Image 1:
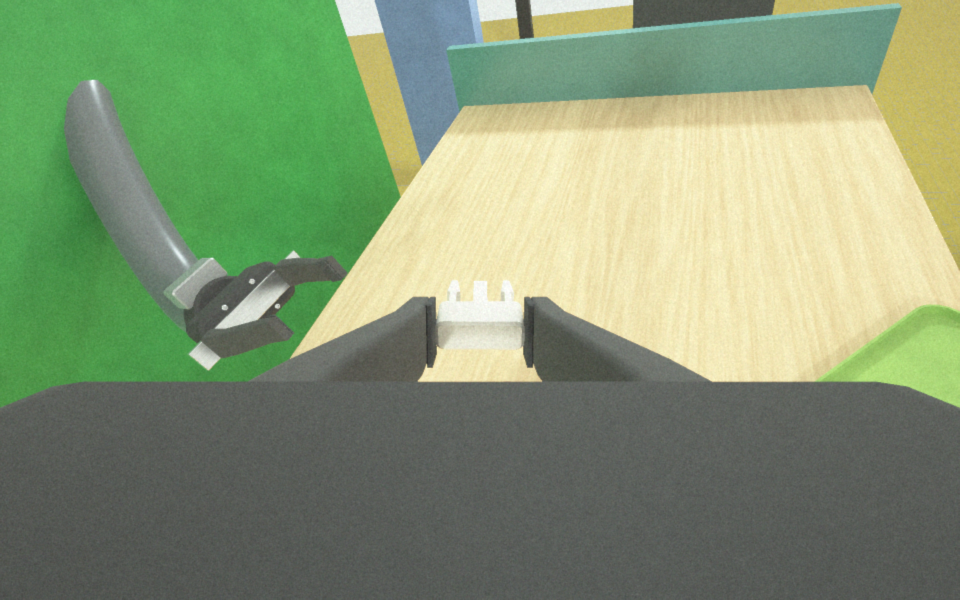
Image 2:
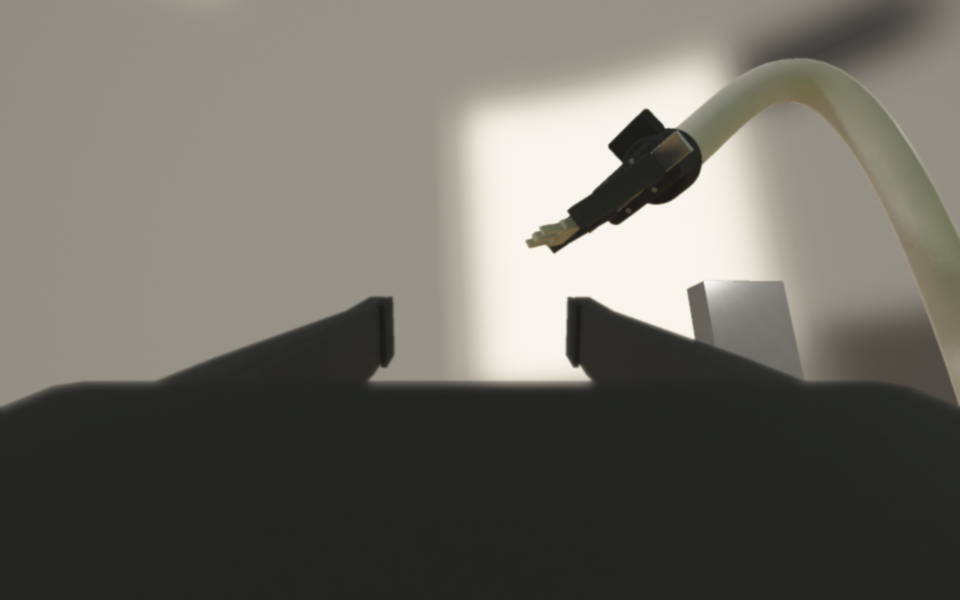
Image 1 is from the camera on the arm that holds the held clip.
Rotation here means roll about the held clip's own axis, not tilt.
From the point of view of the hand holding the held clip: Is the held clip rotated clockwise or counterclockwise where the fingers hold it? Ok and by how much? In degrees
Clockwise, 0.2°
